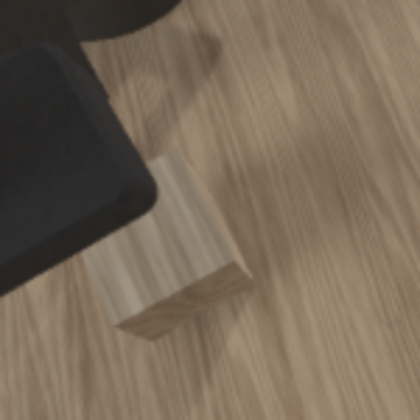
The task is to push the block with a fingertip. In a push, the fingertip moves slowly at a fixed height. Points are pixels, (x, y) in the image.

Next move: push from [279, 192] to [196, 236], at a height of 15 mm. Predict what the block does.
It slides along with almost no turn.
